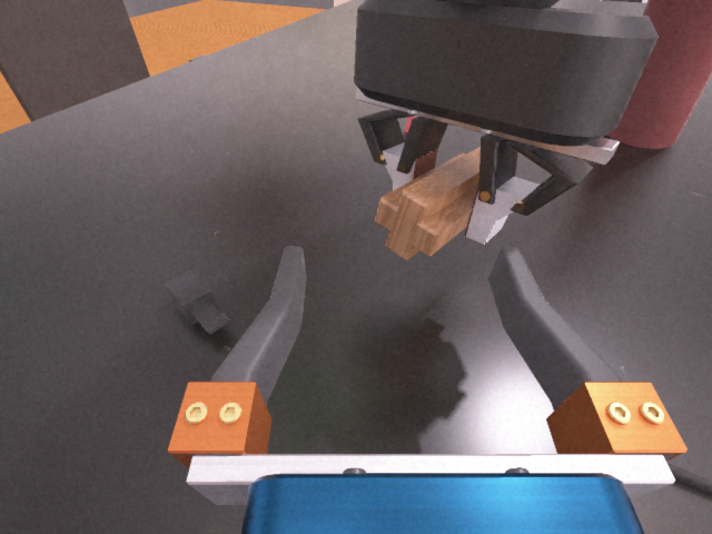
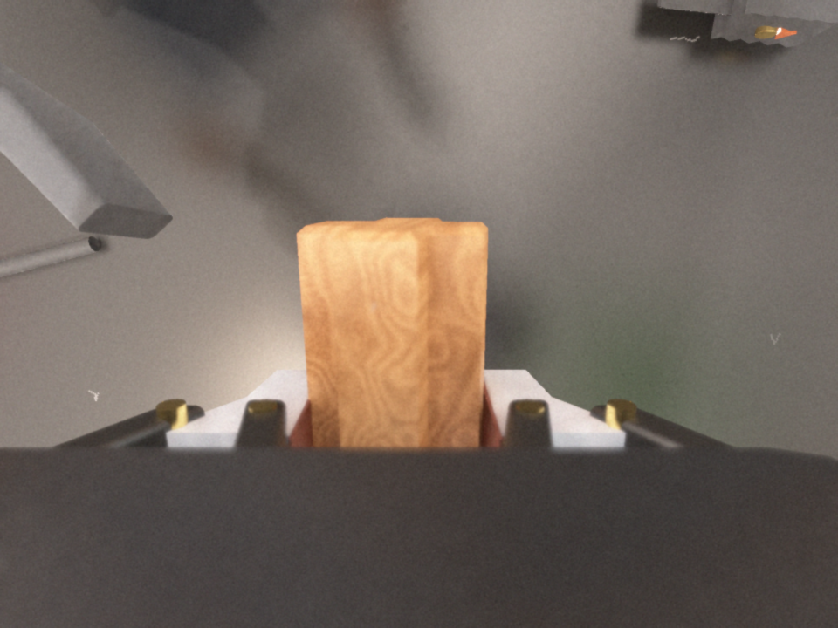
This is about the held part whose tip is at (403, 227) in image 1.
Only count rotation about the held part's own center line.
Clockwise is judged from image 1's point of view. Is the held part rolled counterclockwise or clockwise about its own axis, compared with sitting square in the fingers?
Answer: Clockwise

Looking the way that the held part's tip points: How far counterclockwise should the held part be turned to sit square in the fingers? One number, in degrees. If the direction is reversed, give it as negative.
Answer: -10
